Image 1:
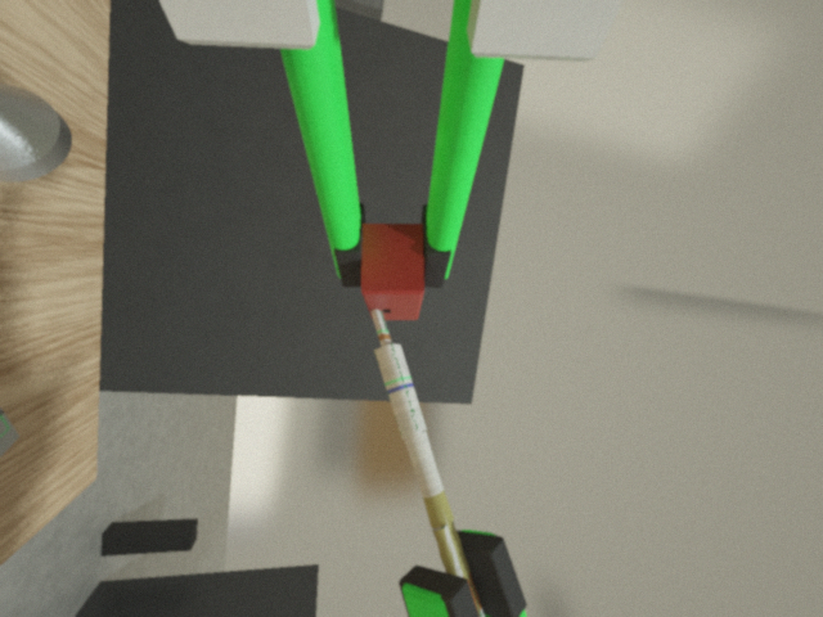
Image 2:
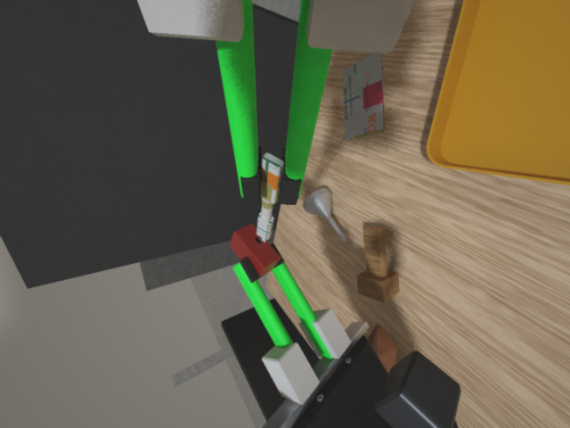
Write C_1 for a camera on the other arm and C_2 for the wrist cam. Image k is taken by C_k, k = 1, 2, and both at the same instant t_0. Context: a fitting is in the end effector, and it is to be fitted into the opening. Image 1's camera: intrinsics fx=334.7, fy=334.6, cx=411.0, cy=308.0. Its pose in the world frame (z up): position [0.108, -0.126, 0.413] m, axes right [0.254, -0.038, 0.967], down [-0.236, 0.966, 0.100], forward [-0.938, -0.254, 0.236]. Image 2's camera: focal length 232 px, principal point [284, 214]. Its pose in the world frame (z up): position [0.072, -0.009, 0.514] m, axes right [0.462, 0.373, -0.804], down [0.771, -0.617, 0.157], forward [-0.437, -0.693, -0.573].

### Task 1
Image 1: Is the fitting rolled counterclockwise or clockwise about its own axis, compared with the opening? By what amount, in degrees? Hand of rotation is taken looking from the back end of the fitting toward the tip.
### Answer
Can't tell exactly from this view: somewhere between 8° clockwise and 32° counterclockwise. A closer look or another angle would help.
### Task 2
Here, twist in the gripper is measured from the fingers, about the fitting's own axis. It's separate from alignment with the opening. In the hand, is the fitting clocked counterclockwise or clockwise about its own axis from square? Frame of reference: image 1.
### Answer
Clockwise
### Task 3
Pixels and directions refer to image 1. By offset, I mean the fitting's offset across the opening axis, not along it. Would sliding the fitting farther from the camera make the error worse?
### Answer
No
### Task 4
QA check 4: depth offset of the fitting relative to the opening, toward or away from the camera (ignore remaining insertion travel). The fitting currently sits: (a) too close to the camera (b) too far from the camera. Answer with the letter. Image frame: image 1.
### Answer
a
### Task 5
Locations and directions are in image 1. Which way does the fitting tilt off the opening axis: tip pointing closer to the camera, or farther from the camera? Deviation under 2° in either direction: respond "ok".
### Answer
Farther
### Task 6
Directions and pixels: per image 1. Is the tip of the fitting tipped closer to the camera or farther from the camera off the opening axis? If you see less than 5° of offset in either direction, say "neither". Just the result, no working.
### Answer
neither
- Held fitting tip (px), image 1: [376, 311]
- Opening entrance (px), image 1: [386, 311]
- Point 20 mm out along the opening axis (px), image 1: [386, 370]
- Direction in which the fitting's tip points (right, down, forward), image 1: [-0.31, -0.92, 0.25]
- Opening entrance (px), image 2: [258, 240]
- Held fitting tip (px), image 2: [263, 239]
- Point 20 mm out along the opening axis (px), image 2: [264, 225]
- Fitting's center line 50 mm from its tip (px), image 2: [266, 210]
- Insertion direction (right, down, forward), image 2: [-0.33, 0.61, 0.72]
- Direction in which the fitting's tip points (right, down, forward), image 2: [-0.13, 0.45, 0.89]
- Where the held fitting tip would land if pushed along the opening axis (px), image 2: [262, 240]
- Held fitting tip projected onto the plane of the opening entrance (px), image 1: [376, 309]
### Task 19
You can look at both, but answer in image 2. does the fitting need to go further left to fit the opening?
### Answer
yes
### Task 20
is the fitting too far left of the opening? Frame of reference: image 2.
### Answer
no
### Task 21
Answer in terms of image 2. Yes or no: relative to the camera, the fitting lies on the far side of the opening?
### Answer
Yes
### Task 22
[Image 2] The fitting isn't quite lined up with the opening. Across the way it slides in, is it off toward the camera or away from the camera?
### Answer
away
